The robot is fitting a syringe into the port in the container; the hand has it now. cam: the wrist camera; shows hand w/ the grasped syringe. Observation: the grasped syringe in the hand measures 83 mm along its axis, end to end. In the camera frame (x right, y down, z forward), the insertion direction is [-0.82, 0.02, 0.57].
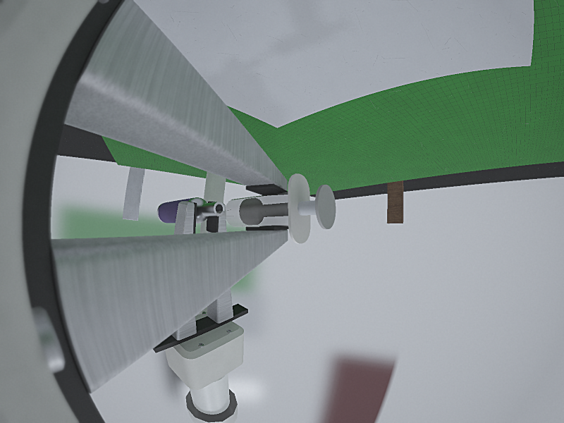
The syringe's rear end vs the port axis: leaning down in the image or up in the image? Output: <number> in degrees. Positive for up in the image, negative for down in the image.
1
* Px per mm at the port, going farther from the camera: 1.1

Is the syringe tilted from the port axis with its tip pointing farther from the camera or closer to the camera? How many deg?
0°
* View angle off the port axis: 38°
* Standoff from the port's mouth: 2.9 mm
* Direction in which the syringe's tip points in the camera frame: [-0.83, 0.04, 0.56]
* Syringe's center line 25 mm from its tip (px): (242, 212)

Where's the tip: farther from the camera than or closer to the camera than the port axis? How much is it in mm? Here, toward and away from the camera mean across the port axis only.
3.6 mm closer

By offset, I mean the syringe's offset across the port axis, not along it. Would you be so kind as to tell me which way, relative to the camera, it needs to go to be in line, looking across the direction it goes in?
Away from the camera
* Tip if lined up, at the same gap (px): (221, 208)
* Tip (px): (218, 214)
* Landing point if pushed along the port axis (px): (215, 214)
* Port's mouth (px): (219, 208)
